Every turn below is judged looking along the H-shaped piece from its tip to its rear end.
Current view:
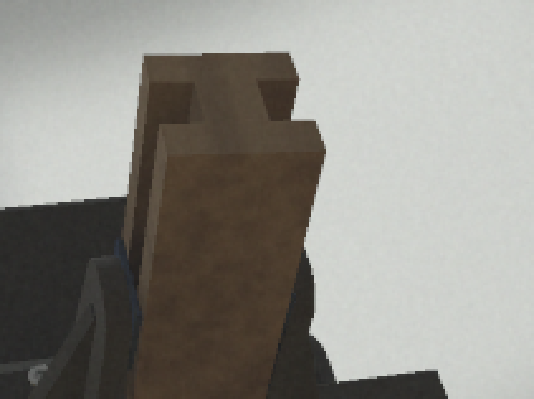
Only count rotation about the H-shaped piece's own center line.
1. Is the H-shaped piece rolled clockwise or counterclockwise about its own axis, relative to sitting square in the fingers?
clockwise

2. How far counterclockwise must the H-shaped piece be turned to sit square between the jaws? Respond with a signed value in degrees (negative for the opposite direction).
5
